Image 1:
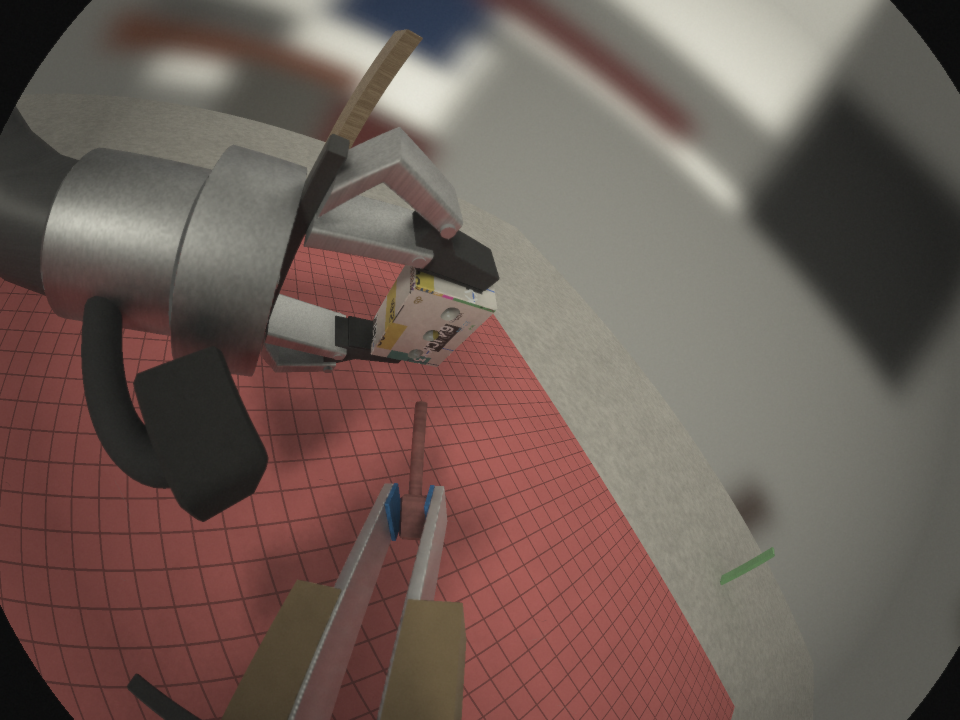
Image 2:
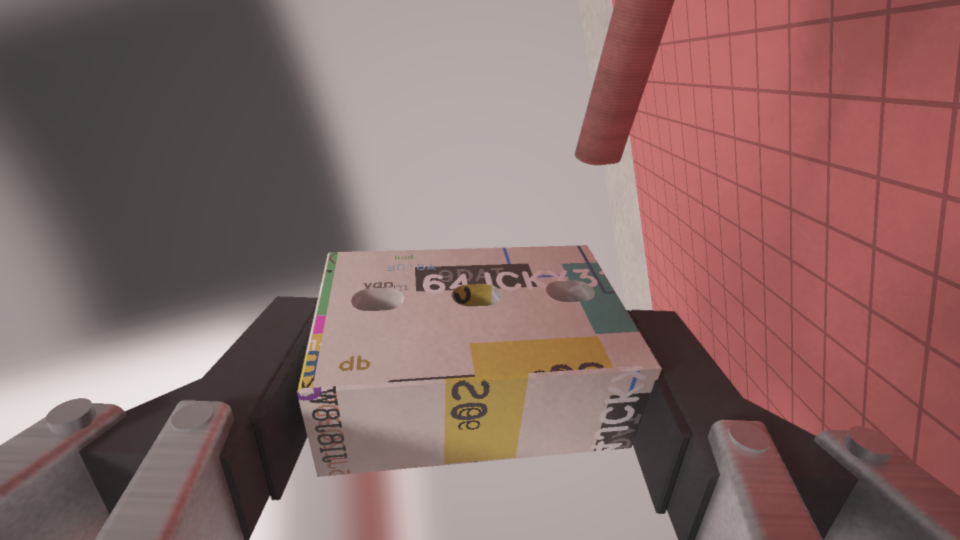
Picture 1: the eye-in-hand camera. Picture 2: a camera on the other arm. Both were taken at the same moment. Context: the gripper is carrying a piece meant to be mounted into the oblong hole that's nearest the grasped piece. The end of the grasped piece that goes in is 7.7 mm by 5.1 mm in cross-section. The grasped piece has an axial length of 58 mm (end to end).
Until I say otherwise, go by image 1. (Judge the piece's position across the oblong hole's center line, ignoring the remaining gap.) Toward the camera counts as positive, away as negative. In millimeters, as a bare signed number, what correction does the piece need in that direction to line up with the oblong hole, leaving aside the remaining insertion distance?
2

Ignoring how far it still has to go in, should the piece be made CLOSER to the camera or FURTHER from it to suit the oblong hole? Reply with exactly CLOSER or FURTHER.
CLOSER

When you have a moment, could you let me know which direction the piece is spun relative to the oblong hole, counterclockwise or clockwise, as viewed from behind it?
Counterclockwise

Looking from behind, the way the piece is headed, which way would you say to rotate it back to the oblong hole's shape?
Clockwise.

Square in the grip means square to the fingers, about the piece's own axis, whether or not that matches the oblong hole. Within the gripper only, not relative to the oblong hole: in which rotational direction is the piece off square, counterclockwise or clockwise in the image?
Clockwise

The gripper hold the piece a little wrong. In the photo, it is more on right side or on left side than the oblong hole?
Right side

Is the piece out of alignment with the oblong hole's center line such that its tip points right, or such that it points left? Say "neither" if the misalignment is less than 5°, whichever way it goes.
Right

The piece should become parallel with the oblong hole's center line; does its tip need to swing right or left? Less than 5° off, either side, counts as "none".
Left
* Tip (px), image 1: [421, 404]
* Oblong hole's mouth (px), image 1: [415, 353]
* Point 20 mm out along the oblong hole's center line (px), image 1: [416, 394]
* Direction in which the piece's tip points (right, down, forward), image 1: [0.00, -0.89, 0.45]
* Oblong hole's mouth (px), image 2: [570, 290]
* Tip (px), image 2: [597, 156]
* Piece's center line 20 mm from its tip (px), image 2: [640, 15]
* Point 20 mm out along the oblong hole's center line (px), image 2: [590, 188]
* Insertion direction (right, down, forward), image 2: [-0.05, 0.82, 0.57]
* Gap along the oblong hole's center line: 24 mm
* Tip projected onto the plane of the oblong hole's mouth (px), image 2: [572, 281]
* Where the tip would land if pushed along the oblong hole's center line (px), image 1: [419, 356]

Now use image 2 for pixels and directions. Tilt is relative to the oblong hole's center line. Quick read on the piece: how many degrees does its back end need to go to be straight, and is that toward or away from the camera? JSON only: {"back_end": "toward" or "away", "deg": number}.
{"back_end": "away", "deg": 4}

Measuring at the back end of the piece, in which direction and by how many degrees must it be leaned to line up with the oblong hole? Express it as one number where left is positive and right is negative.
+5°
